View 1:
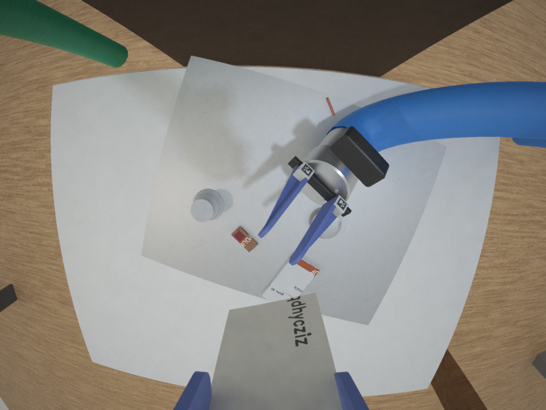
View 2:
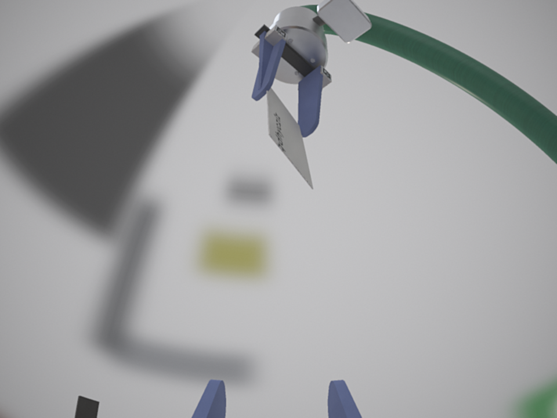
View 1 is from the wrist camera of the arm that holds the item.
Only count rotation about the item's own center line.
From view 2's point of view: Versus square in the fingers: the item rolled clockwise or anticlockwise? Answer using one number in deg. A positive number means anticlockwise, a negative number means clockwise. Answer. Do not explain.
-14
